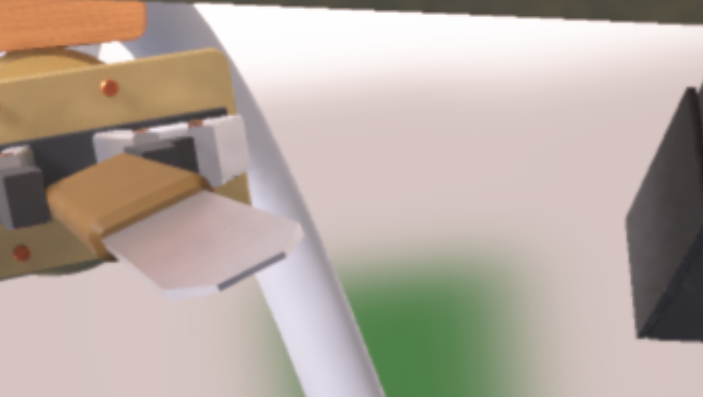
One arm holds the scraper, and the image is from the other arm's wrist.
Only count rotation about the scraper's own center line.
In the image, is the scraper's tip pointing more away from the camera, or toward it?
toward
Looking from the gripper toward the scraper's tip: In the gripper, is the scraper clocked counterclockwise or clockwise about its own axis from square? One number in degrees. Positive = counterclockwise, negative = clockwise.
-15
